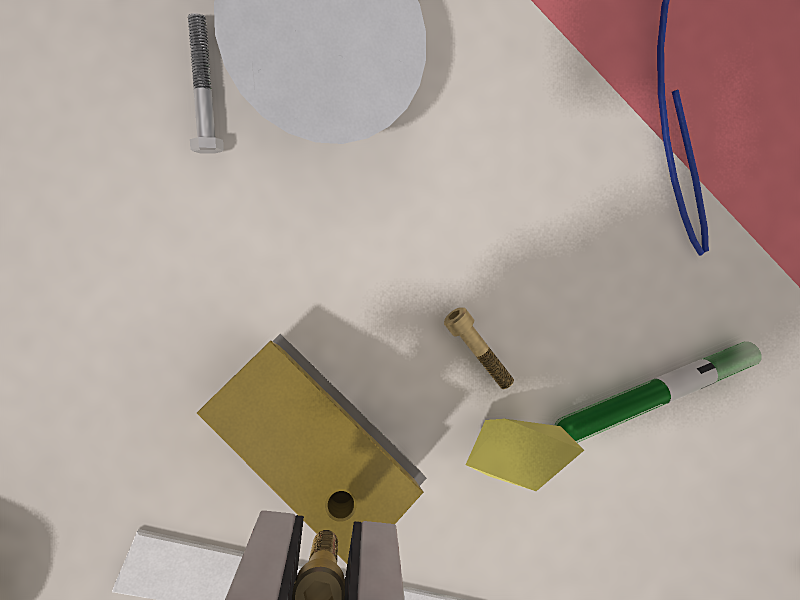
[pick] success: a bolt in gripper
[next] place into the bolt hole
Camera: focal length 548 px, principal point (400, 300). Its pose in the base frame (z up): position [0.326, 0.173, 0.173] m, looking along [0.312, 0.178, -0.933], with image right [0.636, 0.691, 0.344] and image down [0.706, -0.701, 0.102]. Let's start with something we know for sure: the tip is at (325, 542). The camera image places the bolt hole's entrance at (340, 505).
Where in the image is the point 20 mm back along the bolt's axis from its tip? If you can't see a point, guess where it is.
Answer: (321, 570)
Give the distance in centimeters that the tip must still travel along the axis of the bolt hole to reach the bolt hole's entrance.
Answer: Hard to tell when looking along the axis: about 0.1 to 1.8 cm. A look from the side would settle it.
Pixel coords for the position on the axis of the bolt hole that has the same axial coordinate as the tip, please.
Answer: (340, 518)
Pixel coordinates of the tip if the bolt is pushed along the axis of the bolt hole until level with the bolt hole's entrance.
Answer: (327, 526)
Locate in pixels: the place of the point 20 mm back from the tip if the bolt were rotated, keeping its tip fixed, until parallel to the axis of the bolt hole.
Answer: (321, 570)
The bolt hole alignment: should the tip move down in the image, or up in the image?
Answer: up
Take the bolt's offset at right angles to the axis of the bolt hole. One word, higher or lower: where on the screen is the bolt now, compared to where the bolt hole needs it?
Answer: lower
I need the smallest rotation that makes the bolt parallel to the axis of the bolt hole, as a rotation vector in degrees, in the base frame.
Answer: [0, 0, 0]
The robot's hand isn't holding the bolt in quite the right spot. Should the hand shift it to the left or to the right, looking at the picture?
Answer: It should shift it to the right.
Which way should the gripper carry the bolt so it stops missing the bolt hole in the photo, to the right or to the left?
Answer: It should carry it to the right.
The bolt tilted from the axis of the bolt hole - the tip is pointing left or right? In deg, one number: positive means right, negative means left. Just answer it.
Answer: 0
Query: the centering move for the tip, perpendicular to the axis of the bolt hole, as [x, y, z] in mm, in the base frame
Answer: [-1.2, 6.1, -0.4]
